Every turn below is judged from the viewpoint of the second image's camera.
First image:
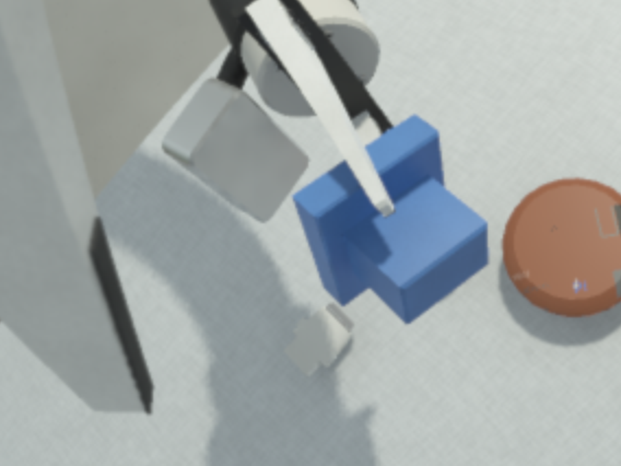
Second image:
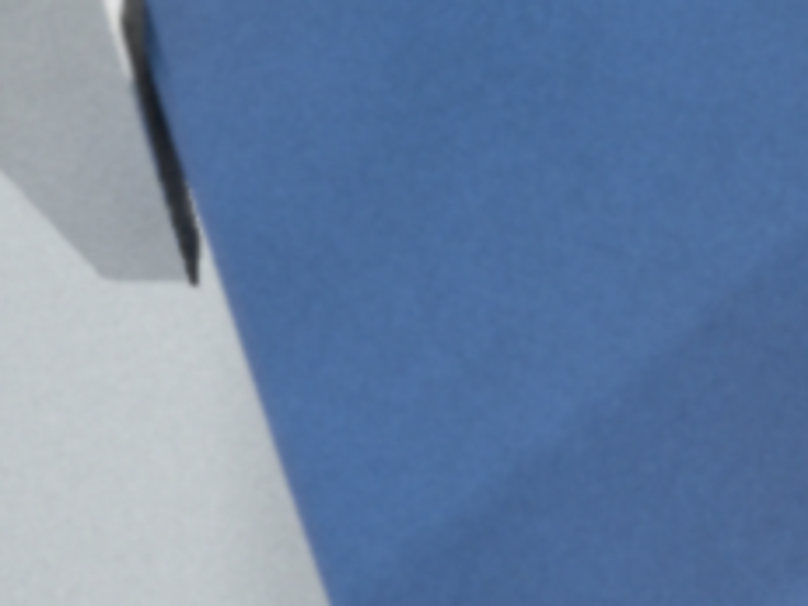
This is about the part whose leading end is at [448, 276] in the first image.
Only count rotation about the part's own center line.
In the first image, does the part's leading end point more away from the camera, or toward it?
toward

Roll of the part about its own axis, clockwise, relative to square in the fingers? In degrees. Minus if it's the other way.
-19
